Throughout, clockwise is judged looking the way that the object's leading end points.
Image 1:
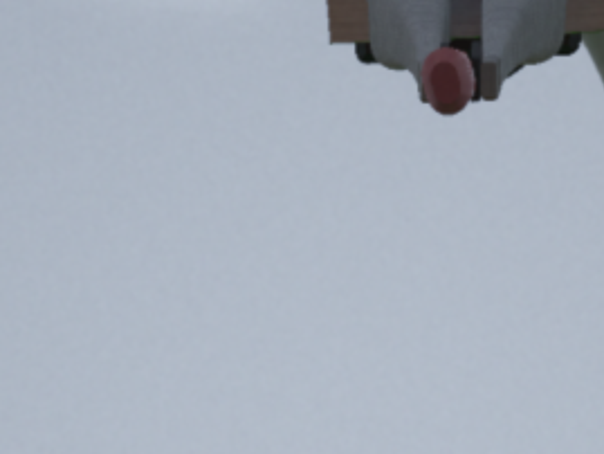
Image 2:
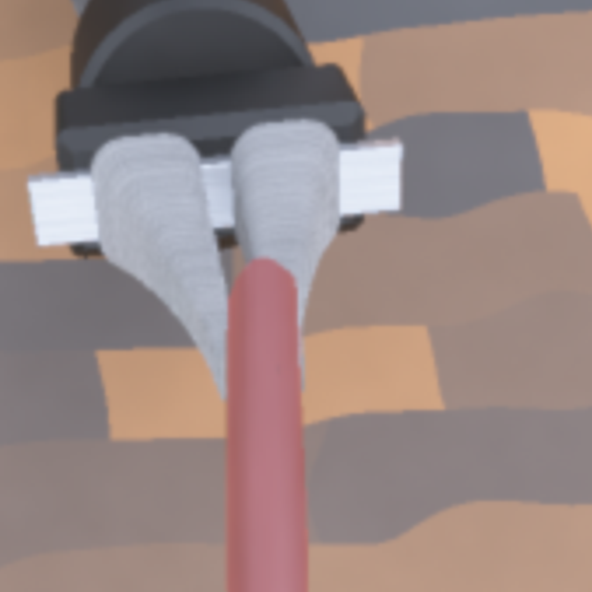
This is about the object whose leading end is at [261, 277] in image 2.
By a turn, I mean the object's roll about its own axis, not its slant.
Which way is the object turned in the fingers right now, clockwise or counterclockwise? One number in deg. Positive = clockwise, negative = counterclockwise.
16
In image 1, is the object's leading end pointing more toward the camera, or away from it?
Toward
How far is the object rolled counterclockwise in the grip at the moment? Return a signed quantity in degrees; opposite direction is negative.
-16
